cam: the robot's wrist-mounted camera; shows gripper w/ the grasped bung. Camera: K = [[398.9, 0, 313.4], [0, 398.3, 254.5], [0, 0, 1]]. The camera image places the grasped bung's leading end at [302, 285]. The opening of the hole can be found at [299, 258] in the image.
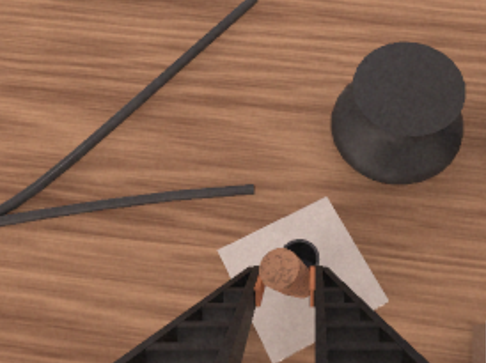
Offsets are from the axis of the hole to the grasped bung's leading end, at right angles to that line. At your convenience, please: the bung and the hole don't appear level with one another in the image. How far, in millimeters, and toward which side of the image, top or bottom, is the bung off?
Toward the bottom, 13.0 mm
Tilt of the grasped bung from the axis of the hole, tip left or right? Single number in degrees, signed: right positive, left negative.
17
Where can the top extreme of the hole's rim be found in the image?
[299, 241]
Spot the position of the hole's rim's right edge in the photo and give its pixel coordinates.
[316, 258]
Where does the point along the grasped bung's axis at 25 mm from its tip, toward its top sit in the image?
[280, 269]
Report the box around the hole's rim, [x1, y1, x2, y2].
[282, 242, 316, 274]
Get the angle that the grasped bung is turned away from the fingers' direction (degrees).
42°
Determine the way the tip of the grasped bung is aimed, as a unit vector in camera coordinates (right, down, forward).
[0.29, 0.29, 0.91]
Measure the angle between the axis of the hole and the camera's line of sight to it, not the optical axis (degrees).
16°
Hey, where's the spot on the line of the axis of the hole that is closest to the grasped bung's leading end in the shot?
[298, 254]
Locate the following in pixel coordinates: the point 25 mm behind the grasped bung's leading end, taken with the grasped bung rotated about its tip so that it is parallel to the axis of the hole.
[300, 269]
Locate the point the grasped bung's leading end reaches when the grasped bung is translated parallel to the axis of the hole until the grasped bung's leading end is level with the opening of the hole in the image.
[303, 287]
